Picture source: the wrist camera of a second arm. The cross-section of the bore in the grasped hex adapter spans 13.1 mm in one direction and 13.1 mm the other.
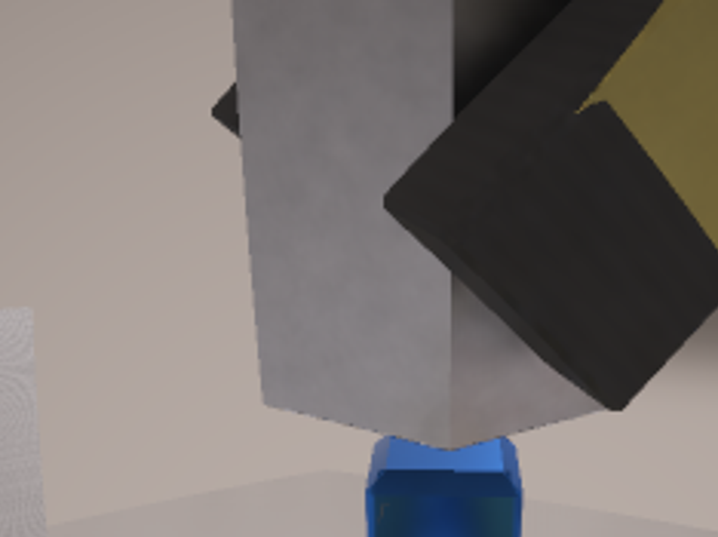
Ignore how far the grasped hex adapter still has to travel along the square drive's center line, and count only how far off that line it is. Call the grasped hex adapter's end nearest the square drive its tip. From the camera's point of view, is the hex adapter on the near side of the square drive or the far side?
The near side.
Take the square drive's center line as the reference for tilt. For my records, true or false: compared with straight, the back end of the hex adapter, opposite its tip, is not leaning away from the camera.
True
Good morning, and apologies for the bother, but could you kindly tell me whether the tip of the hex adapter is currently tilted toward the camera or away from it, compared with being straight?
Away
